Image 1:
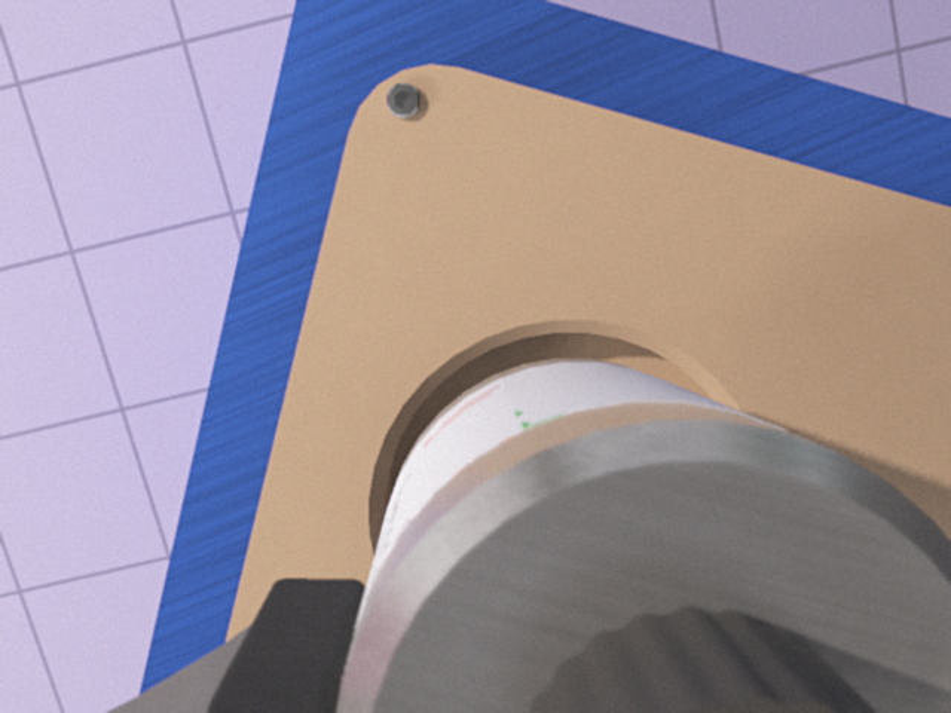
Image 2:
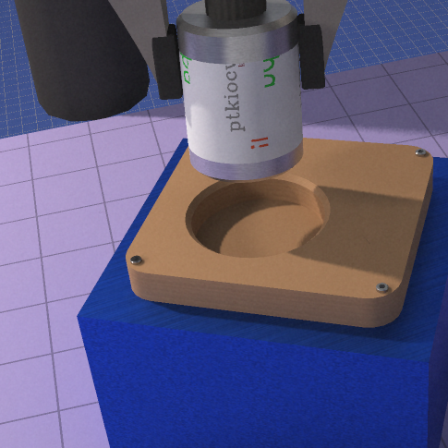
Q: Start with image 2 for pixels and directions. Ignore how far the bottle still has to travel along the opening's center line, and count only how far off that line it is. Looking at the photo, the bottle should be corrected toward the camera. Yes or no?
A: Yes
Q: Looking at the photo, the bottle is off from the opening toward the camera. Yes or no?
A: No
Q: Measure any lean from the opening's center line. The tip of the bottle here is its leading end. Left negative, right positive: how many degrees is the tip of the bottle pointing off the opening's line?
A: -2°
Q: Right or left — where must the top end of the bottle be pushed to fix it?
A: It must be pushed to the left.
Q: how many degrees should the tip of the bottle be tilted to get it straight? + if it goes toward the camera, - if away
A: -7°
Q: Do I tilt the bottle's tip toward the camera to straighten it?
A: No.
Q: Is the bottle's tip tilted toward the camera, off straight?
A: Yes.
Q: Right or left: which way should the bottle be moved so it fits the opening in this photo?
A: right
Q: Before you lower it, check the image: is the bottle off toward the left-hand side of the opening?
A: Yes
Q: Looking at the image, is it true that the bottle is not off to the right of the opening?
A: Yes
